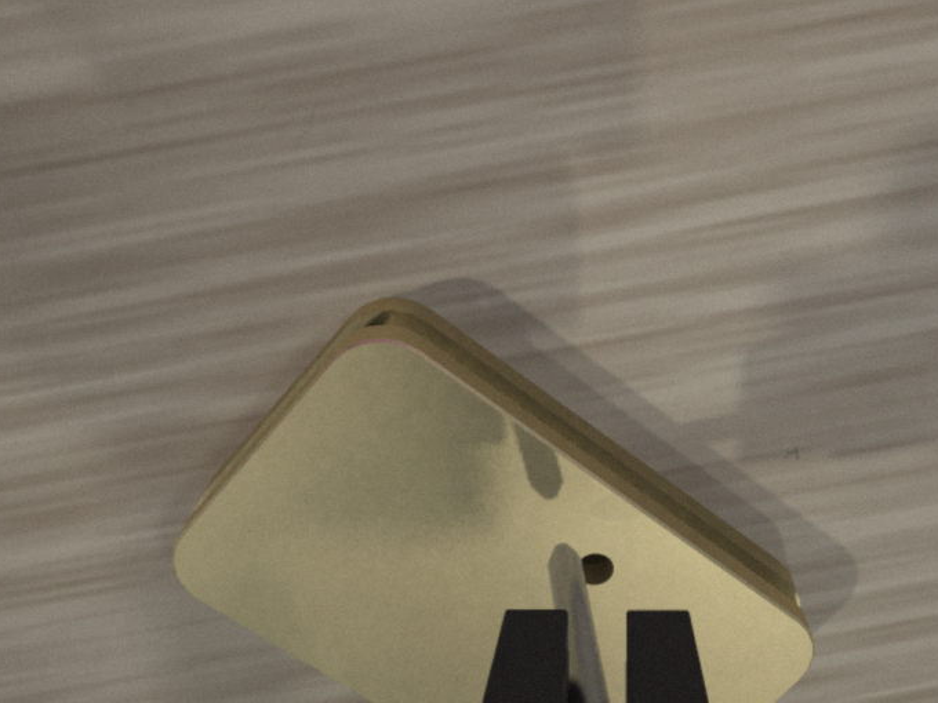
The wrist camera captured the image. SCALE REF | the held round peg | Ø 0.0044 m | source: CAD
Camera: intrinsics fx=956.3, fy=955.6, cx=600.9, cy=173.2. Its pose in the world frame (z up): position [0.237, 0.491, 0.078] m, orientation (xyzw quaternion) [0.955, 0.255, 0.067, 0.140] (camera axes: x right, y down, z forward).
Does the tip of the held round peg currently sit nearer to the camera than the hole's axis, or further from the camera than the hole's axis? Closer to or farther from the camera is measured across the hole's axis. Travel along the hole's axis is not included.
Nearer
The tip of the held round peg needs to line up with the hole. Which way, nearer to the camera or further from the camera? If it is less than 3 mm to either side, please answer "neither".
Further
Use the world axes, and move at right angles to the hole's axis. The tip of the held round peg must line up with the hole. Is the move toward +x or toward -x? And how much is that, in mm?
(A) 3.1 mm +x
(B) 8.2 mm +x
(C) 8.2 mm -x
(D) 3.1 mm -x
B
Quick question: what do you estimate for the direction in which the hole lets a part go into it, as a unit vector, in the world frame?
[0.00, 0.00, -1.00]
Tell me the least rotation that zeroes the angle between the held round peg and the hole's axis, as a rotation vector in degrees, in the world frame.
[3, -5, 0]
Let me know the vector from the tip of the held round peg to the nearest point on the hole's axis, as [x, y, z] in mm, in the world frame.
[8.2, -5.0, 0.0]
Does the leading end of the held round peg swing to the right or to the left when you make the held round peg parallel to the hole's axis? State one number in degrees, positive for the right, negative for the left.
6
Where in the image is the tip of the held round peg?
[562, 550]
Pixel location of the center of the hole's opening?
[594, 569]
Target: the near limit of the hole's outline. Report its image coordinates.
[594, 553]
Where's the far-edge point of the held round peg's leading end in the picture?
[562, 558]
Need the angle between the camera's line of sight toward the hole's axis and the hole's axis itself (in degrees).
40
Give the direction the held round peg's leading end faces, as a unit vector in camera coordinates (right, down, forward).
[-0.16, -0.30, 0.94]
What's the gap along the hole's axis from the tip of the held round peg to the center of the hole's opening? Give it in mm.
6.3 mm
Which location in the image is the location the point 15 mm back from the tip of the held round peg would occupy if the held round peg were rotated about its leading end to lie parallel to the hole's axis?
[564, 638]
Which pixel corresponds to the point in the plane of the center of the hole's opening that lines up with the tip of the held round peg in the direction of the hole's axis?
[561, 519]
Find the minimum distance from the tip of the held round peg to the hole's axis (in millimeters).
9.6
